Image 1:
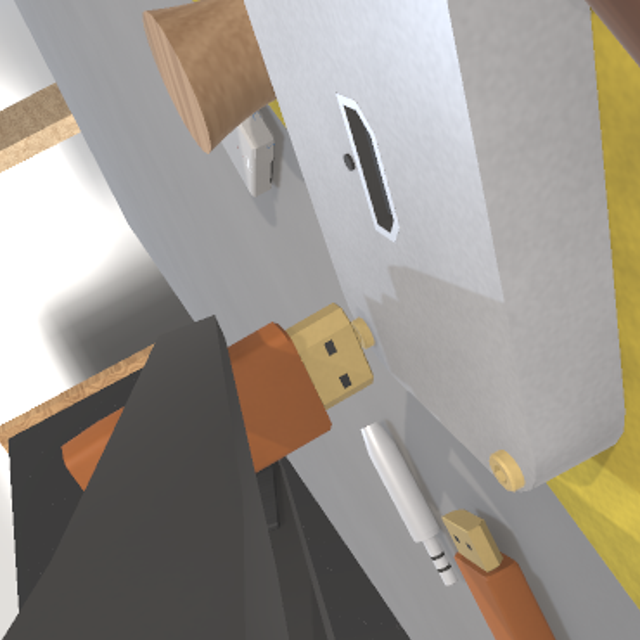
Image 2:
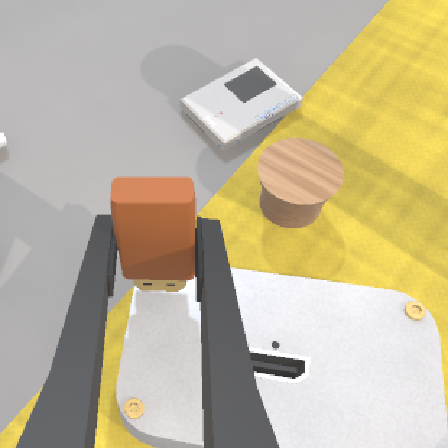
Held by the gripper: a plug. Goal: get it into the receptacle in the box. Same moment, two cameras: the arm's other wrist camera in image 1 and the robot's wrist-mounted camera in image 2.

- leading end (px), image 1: [357, 344]
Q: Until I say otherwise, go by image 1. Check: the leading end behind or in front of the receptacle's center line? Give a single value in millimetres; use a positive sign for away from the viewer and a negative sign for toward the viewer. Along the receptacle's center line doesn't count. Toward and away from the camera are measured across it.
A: 30.2
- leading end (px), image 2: [159, 284]
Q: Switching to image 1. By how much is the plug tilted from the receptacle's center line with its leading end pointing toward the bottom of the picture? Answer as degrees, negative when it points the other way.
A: -1.9
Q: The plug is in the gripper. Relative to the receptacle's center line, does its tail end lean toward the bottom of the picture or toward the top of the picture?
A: down
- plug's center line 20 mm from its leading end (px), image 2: [156, 247]
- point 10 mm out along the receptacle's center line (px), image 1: [291, 215]
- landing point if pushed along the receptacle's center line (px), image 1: [376, 334]
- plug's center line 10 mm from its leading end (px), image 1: [299, 378]
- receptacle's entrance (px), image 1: [372, 173]
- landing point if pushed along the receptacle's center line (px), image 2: [159, 289]
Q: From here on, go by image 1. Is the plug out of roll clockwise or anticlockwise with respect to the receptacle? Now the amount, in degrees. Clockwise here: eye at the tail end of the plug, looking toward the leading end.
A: anticlockwise, 6.6°
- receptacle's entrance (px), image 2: [274, 365]
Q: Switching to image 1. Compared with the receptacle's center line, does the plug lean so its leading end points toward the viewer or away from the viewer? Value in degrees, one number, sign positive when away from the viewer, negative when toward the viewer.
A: -0.9
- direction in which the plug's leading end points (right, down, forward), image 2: [0.15, 0.55, 0.82]
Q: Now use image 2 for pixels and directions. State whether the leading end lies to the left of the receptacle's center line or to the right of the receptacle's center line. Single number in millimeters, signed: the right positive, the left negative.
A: -32.1
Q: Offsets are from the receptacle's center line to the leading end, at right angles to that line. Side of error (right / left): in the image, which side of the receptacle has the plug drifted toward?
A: Left
